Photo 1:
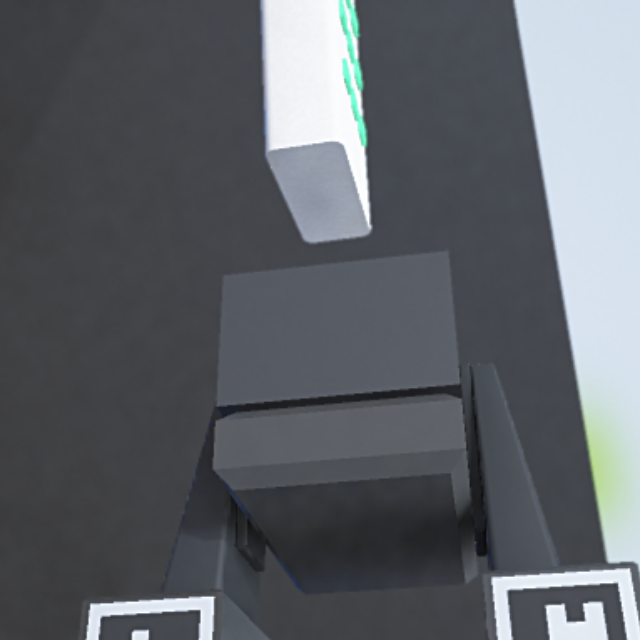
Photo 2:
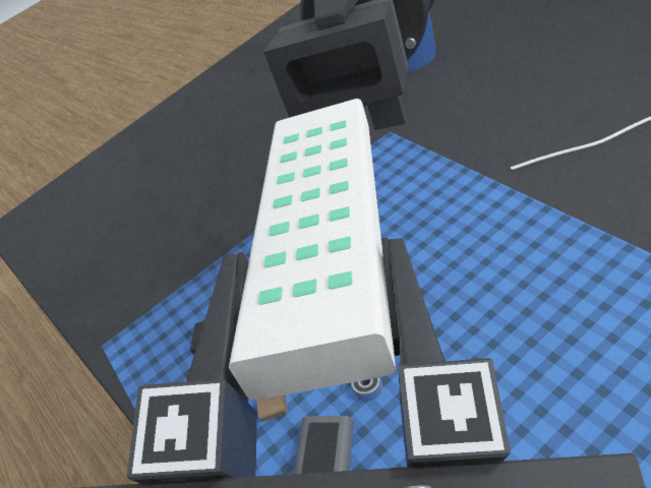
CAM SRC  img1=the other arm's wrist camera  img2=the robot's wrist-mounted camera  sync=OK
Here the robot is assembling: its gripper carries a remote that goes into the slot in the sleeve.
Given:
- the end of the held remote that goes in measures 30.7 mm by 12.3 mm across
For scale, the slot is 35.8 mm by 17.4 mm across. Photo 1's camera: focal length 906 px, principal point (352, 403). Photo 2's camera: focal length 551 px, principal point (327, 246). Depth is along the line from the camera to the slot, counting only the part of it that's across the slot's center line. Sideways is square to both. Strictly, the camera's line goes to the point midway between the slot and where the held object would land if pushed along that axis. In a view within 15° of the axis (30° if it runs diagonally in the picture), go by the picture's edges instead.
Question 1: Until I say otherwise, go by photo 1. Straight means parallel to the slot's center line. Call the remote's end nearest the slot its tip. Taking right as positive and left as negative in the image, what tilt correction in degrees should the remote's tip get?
-2°

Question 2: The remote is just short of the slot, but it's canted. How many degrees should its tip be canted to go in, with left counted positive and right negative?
+2°

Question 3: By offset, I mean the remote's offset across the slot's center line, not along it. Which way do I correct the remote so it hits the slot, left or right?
right

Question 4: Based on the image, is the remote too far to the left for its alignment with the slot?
Yes

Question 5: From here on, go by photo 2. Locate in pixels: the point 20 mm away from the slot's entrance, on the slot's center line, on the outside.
(323, 96)

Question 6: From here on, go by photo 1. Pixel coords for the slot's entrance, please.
(360, 357)

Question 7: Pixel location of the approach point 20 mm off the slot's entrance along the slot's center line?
(356, 250)

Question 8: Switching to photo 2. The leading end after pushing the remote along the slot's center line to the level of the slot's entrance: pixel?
(337, 86)

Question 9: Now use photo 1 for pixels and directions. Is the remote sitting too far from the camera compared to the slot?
Yes

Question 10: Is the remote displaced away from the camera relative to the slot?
Yes

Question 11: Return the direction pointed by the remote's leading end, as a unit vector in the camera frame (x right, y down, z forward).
[0.06, 0.95, -0.31]

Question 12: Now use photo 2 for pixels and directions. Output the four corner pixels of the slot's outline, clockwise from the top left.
(282, 62), (372, 38), (384, 83), (298, 103)

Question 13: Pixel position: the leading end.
(321, 126)

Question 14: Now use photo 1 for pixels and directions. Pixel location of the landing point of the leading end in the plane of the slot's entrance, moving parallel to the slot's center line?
(323, 361)

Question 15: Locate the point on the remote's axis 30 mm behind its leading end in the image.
(314, 48)

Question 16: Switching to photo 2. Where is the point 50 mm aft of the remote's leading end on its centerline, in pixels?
(318, 207)

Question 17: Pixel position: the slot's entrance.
(333, 73)

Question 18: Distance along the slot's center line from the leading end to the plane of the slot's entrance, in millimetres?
32.0 mm

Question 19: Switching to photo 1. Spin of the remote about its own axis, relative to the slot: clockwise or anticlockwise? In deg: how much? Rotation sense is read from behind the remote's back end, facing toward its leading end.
Clockwise, 1 degree

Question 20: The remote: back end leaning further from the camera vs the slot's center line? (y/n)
No

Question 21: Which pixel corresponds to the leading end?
(322, 196)

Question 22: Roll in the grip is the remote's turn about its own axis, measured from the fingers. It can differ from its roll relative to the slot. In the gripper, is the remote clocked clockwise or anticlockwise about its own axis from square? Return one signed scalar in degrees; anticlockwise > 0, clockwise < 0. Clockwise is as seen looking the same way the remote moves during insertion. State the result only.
10

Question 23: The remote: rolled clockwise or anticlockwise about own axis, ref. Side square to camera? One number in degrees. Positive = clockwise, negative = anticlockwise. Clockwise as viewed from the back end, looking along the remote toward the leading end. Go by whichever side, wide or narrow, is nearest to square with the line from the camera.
9

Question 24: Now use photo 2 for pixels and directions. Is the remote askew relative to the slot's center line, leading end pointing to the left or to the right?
Left

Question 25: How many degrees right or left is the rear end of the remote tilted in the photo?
8° right.
